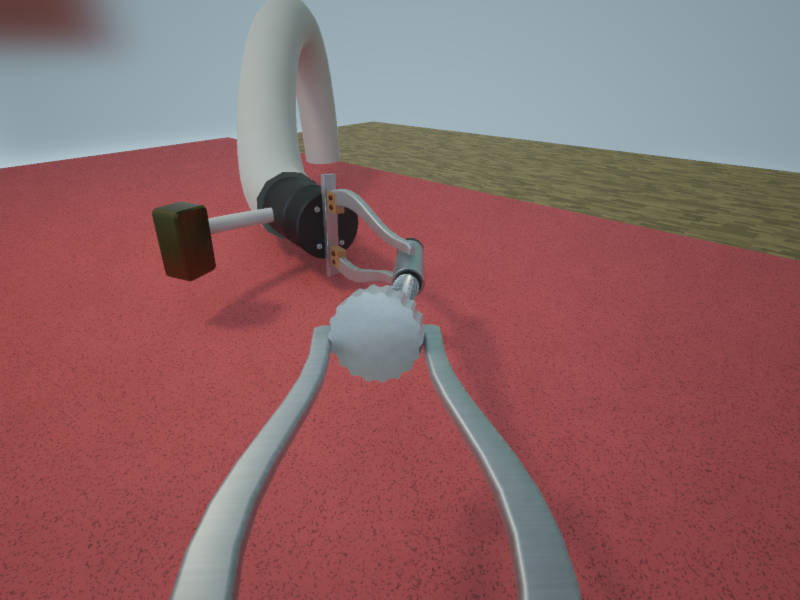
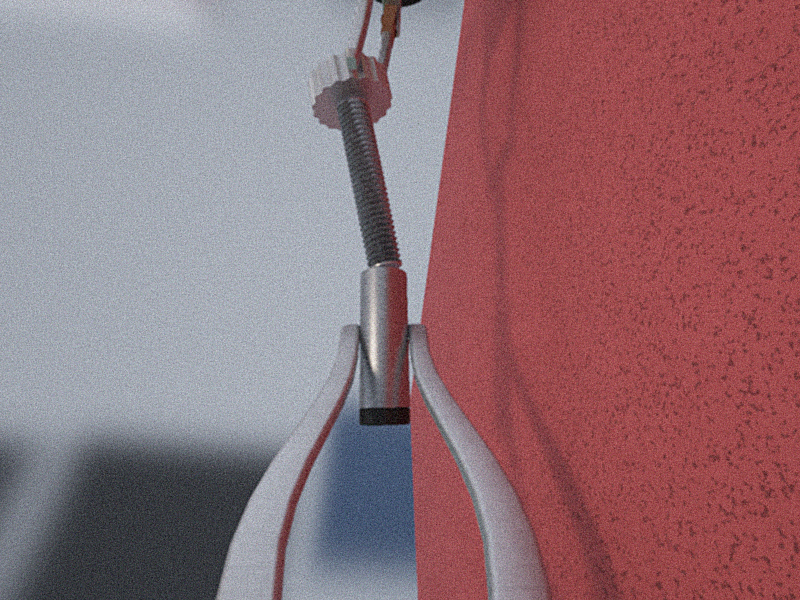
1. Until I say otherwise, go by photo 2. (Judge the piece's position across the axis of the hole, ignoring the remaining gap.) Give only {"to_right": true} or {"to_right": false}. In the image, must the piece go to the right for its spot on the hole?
{"to_right": false}
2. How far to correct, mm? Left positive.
0.9 mm
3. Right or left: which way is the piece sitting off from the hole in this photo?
right
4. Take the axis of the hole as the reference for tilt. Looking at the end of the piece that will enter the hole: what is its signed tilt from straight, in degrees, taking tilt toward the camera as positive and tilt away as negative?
-7°
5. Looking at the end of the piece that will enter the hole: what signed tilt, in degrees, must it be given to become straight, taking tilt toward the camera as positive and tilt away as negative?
7°
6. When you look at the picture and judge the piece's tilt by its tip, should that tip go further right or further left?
The tip should go further left.
